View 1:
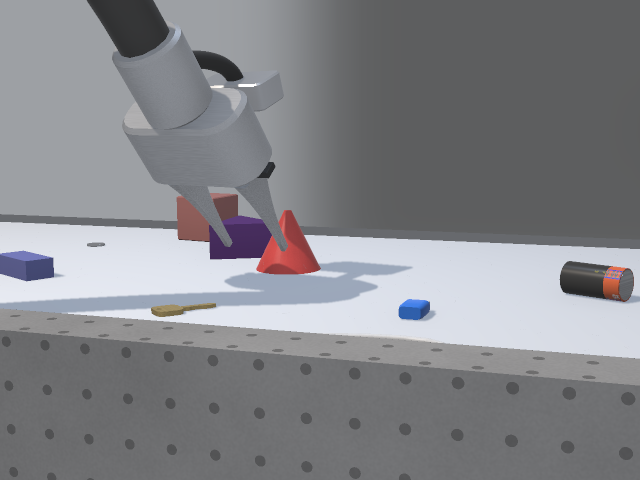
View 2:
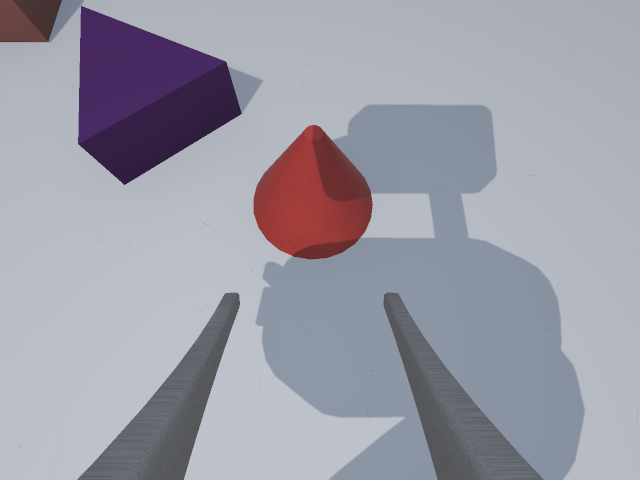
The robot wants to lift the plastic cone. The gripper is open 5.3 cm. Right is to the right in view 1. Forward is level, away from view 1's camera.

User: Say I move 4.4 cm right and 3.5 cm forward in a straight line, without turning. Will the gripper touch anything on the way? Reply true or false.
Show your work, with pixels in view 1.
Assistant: Path of the gripper's tip: (256, 246) to (307, 240)
Height above the table: 2.8 cm to 2.8 cm
After 4.4 cm, a finger hits the plastic cone at (272, 237).
Answer: true
